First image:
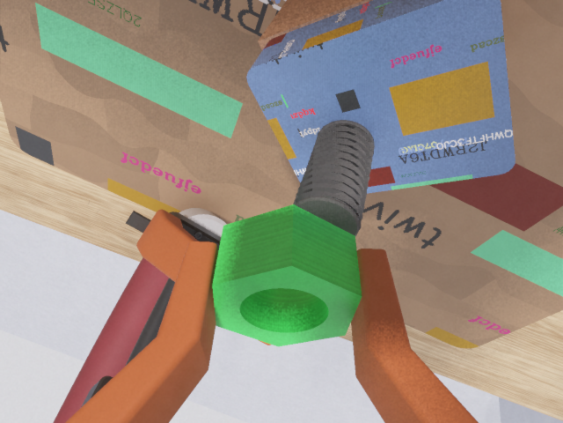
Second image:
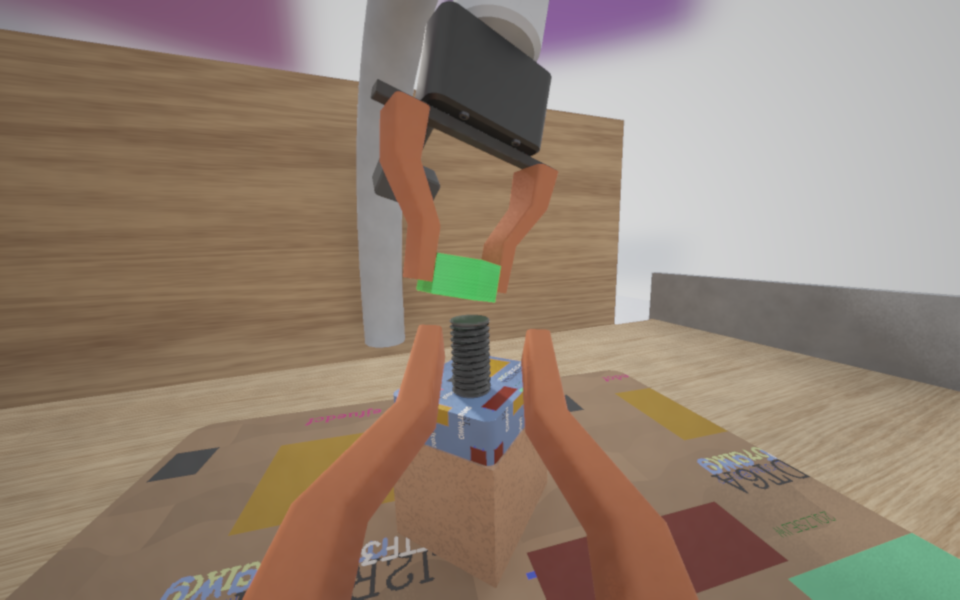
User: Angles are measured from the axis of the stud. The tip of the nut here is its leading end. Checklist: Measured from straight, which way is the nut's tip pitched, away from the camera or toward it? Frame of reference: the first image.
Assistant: The tip is pitched 2° away from the camera.
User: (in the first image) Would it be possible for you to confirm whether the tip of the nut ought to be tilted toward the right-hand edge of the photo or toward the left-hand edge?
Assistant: It ought to be tilted toward the right-hand edge.
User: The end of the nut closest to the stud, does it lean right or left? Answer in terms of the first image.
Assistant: It leans left.
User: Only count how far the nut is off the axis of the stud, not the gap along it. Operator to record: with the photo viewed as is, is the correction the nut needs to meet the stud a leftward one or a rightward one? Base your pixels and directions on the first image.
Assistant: Rightward
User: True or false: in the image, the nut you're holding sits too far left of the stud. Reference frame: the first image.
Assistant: True
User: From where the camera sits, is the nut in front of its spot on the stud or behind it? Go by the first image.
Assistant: behind
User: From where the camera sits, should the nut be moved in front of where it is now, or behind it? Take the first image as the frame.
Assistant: in front
